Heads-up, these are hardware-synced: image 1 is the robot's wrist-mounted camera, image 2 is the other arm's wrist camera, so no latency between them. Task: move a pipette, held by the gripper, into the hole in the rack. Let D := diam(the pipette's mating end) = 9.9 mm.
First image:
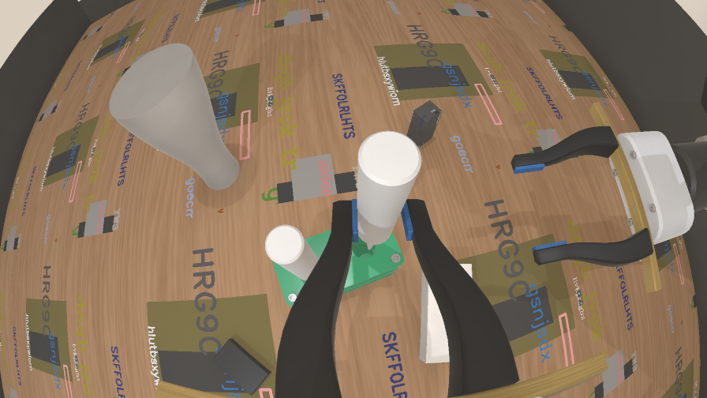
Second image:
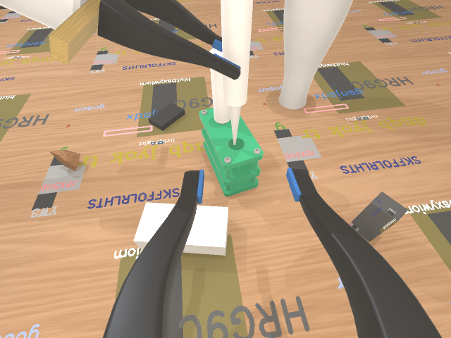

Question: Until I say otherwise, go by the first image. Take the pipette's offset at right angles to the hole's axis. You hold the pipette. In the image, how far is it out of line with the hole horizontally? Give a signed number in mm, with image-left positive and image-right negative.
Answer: -3.4 mm
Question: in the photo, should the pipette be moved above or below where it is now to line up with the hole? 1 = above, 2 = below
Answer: 1
